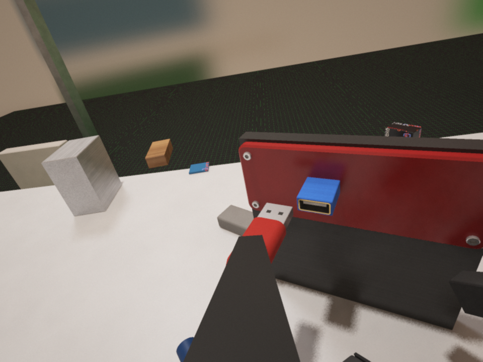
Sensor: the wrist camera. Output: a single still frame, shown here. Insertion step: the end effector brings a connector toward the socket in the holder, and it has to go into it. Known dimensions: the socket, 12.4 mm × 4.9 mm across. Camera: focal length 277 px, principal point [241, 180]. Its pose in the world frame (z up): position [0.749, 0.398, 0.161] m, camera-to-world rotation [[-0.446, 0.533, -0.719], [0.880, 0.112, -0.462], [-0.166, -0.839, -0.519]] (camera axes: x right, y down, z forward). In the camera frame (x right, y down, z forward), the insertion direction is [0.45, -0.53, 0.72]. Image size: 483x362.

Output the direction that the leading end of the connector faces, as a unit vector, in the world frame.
[-1.00, 0.00, -0.01]

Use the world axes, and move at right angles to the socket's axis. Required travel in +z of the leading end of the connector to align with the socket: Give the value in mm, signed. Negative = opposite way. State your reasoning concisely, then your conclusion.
Move right ≈ 12.3 mm, along [0.00, 0.92, -0.40]
Move away from the camera ≈ -6.2 mm, along [0.00, -0.40, -0.92]
z: 12.3 × -0.4 + -6.2 × -0.92 = 0.8 mm
Answer: 0.8

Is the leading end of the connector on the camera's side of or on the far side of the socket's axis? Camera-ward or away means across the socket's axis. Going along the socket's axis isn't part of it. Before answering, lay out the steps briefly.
Leading end at [279, 208], socket at [314, 206]
Gap along the axis ≈ 3.9 mm
Pushed straight in, it lands at [283, 203]
Its miss has a component of 10.7 px away from the camera
Scale that way ≈ 1.73 px/mm
Offset = 10.7 / 1.73 = 6.2 mm
Answer: Far side

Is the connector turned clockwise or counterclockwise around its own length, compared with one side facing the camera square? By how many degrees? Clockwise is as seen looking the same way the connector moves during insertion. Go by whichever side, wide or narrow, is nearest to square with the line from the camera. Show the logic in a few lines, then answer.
Across its leading end, its midline runs from [267, 206] to [293, 210]
Square to the camera, that would run from [267, 201] to [292, 215]
So it's rolled about 28° counterclockwise
Answer: 28 degrees counterclockwise

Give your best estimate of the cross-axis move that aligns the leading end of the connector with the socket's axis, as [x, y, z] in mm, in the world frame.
[0.0, 13.8, 0.7]

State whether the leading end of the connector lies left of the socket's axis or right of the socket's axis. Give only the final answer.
Left

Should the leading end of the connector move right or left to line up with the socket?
Right

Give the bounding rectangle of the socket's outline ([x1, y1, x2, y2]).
[299, 199, 329, 213]

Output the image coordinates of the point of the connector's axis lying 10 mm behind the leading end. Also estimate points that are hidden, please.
[271, 223]

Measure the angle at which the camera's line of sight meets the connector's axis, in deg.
44

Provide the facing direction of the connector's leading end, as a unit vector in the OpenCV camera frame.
[0.45, -0.53, 0.72]
